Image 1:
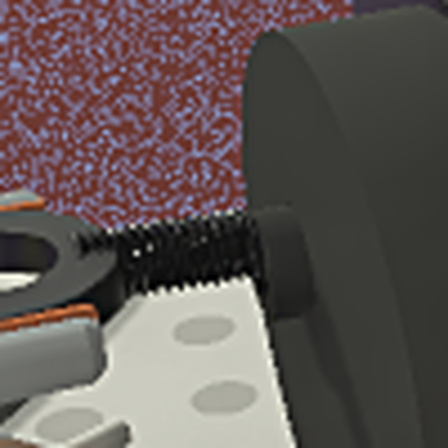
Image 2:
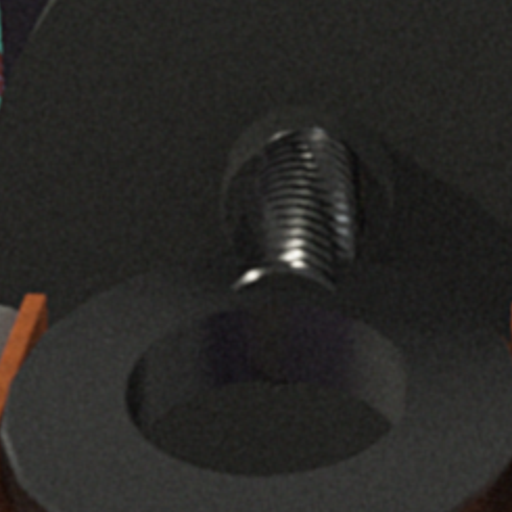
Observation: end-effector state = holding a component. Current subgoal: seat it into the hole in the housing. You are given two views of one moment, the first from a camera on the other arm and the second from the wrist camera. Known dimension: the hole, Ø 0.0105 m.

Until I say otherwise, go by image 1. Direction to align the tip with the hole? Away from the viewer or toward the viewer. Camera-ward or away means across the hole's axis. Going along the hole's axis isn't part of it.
Away
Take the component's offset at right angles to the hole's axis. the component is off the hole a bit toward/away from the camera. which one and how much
toward, 1.9 mm
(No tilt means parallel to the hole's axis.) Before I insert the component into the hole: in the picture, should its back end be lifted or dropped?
Dropped
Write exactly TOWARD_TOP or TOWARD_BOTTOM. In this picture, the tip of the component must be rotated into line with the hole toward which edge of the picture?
TOWARD_TOP
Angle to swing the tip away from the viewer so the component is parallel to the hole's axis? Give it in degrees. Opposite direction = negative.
0
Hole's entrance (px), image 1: (257, 268)
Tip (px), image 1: (250, 243)
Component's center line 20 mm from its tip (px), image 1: (99, 266)
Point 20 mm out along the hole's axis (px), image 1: (109, 298)
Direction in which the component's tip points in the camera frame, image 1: [0.94, -0.18, 0.30]
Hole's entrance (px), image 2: (305, 212)
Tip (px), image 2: (307, 176)
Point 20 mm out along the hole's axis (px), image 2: (289, 355)
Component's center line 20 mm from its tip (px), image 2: (287, 304)
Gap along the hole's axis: 0.6 mm
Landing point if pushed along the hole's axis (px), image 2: (308, 172)
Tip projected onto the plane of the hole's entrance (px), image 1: (255, 242)
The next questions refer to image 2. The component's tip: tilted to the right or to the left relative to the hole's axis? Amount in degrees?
1 deg right
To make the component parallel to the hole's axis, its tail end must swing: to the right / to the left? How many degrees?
1 deg right
